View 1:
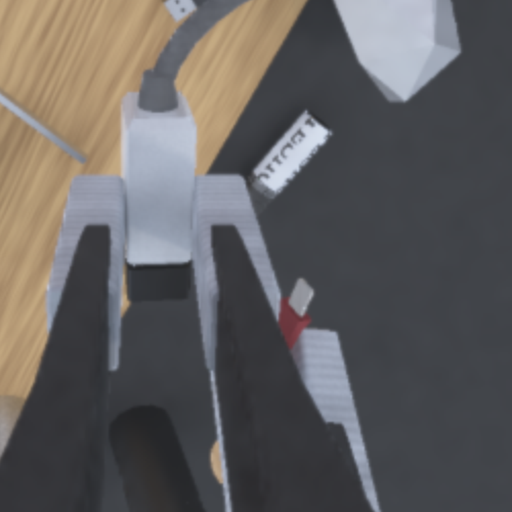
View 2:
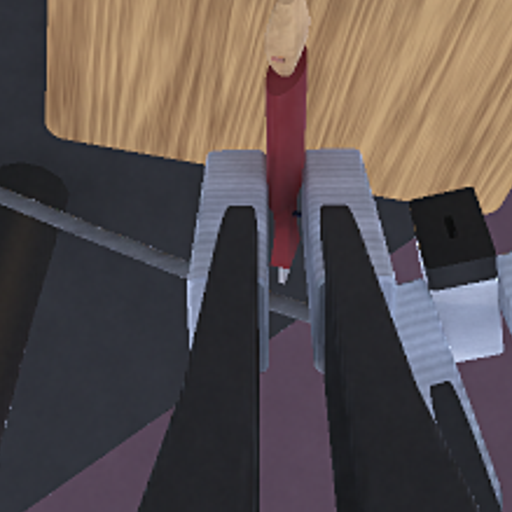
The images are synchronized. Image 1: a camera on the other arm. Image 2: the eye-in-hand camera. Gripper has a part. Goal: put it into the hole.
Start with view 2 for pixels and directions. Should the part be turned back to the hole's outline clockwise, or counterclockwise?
counterclockwise

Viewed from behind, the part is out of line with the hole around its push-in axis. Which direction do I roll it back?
Counterclockwise

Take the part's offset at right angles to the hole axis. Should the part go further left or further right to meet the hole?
right

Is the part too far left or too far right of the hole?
left

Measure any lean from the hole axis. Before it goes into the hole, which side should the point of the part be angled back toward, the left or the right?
It should be angled back toward the right.

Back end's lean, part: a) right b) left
a

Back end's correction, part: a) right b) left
b

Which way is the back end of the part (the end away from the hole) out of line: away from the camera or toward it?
Away from the camera

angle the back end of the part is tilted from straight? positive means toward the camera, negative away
-2°

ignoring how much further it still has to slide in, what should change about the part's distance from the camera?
make it farther

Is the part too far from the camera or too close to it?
Too close to the camera, by 1.7 mm.

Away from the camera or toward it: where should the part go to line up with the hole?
Away from it
